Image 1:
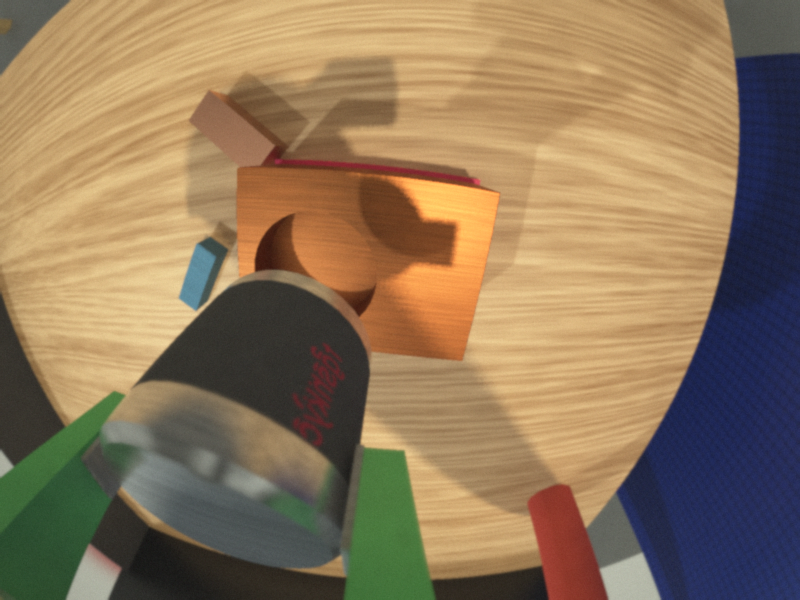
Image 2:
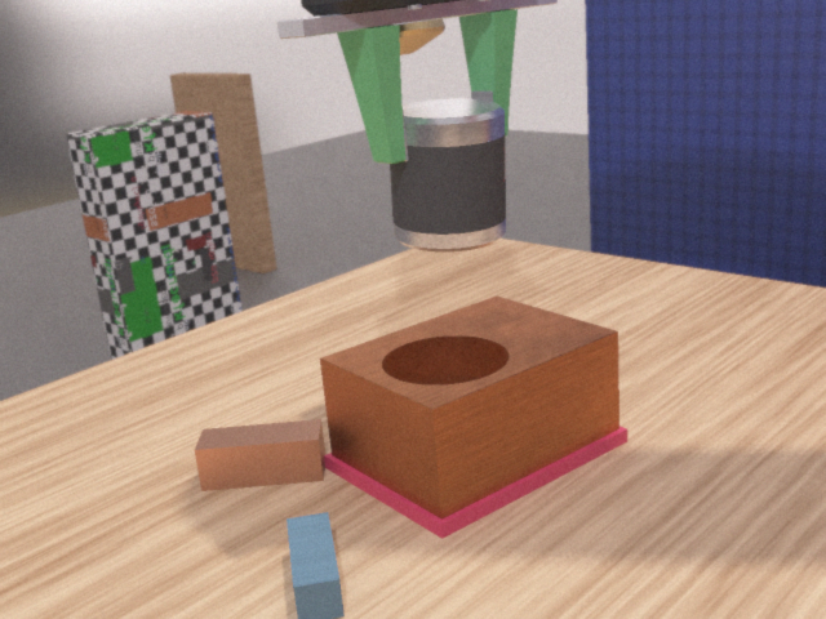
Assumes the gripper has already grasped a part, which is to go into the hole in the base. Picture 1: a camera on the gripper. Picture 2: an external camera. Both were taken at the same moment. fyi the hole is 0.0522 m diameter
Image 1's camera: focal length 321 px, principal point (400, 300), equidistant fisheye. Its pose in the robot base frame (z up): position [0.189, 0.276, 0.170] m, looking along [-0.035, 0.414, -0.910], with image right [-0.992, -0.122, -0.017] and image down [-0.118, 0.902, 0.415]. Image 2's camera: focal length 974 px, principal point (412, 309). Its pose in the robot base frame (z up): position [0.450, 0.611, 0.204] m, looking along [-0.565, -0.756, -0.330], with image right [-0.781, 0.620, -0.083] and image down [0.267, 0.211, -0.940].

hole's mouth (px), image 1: (312, 275)
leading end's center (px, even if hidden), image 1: (289, 345)
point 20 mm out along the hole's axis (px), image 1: (297, 295)
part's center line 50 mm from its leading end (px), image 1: (210, 521)
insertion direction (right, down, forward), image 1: [0.02, -0.42, 0.91]
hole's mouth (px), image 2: (445, 358)
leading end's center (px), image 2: (449, 236)
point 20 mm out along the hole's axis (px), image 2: (441, 312)
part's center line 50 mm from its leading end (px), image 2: (445, 109)
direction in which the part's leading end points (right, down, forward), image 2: [0.05, 0.93, 0.36]
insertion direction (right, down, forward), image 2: [0.08, 0.94, 0.33]
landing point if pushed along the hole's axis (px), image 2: (458, 354)
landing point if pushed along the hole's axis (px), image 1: (329, 277)
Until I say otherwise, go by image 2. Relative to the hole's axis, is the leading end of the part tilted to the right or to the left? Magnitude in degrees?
left, 2°
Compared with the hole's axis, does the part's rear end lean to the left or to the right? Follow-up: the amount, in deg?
right, 2°
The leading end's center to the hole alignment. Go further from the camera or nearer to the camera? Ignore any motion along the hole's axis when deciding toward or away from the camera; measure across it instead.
nearer
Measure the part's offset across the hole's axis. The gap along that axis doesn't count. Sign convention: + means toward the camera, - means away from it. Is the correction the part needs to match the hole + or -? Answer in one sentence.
The correction is +.
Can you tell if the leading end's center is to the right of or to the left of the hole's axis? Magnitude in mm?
right, 6 mm
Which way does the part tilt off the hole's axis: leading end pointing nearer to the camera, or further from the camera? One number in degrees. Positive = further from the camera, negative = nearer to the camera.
2
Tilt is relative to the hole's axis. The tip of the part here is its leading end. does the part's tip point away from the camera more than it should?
yes
